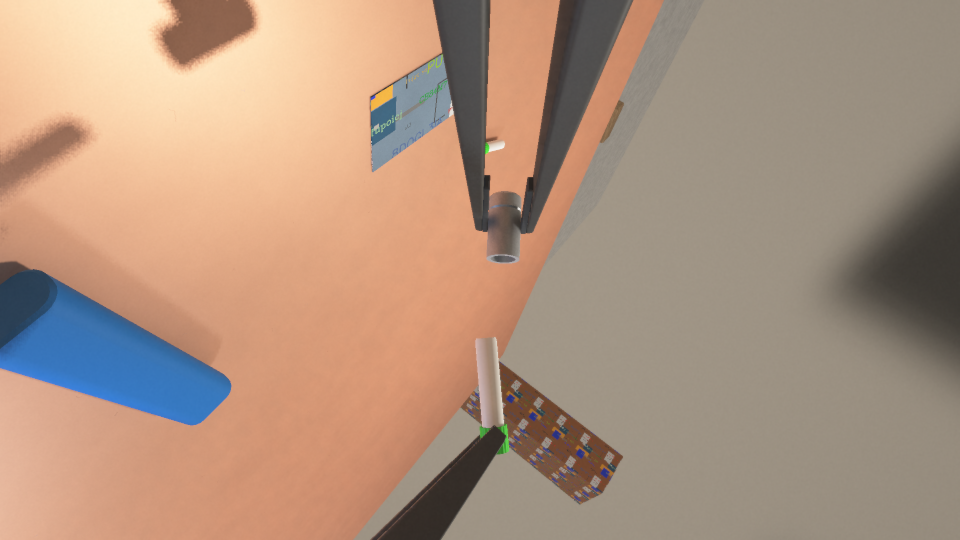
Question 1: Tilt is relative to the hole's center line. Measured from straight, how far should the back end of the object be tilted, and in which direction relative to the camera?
7.5°, toward the camera
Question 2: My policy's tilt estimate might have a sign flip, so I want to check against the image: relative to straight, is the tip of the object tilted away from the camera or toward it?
The tip is tilted toward the camera.
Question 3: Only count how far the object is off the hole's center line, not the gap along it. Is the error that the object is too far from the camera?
Yes
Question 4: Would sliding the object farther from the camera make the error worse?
Yes
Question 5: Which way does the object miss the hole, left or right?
left
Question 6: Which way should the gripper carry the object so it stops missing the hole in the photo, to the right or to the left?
It should carry it to the right.
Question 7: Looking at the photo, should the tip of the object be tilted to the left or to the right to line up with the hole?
To the right.
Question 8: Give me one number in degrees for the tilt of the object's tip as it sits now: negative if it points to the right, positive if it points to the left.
+7.6°
